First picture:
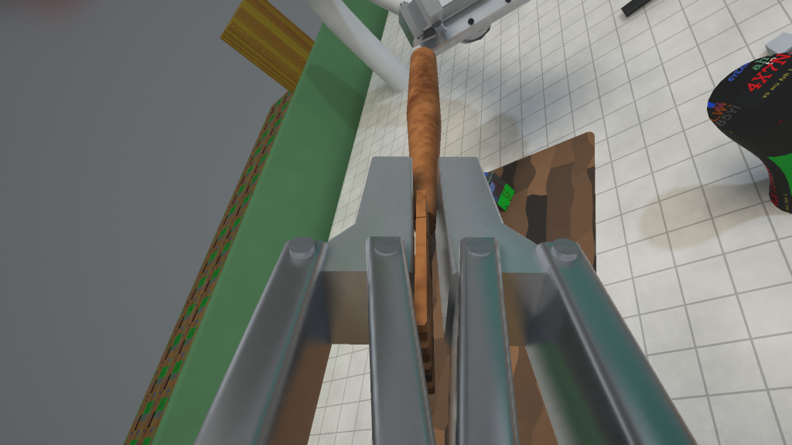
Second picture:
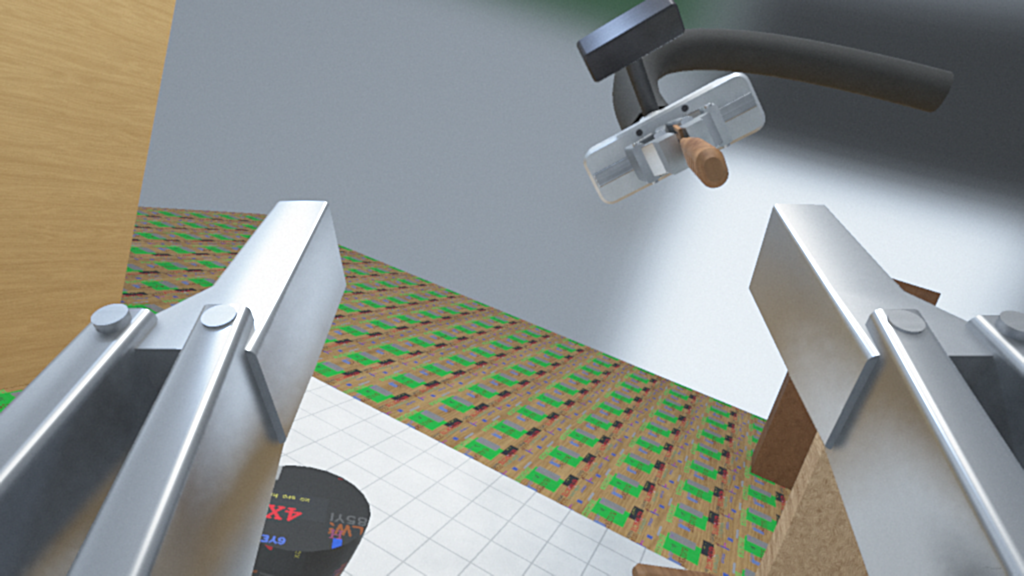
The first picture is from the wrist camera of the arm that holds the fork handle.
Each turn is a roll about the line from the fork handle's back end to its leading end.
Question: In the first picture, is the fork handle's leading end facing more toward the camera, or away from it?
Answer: Away
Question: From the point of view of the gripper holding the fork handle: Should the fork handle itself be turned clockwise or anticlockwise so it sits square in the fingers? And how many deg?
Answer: Clockwise, 6 deg
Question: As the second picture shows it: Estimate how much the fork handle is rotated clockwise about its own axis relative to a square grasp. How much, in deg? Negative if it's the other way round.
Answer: 6
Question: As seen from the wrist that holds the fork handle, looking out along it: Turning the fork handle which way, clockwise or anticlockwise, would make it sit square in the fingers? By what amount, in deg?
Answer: Clockwise, 6 deg
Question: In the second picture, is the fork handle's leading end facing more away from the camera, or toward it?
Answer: Toward
